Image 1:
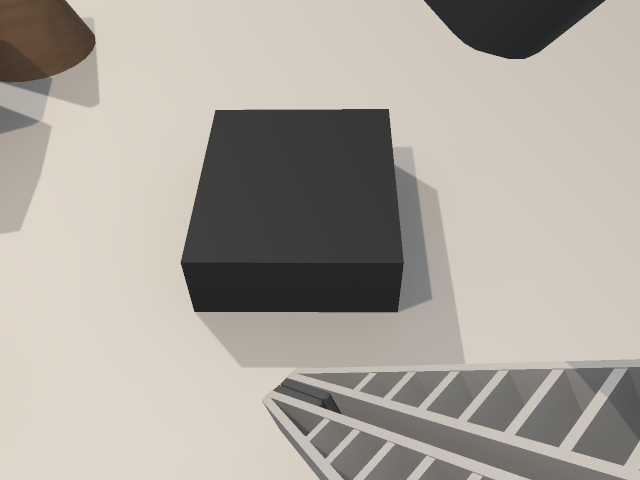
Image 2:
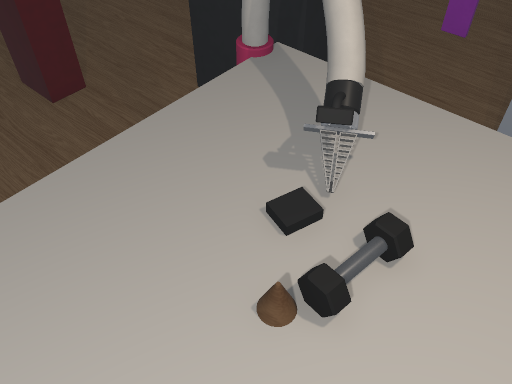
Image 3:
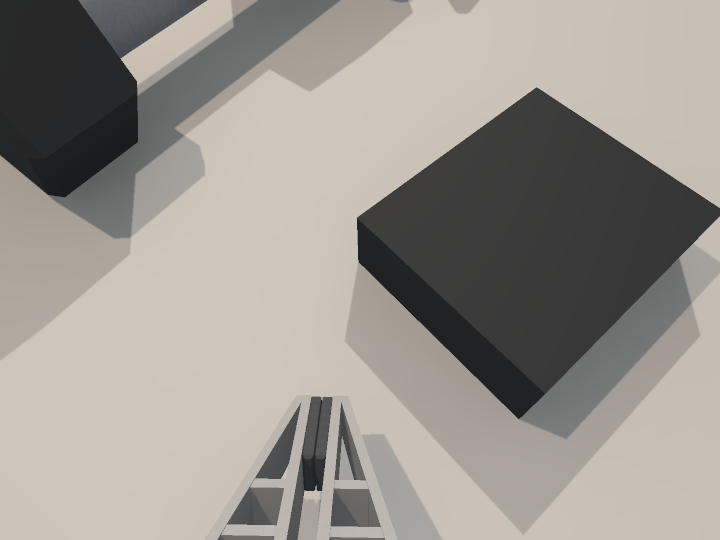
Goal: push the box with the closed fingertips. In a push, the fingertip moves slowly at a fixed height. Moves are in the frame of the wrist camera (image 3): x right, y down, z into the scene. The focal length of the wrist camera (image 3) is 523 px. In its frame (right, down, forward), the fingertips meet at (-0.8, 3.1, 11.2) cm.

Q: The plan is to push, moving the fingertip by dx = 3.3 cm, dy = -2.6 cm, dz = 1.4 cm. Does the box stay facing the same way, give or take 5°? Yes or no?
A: Yes
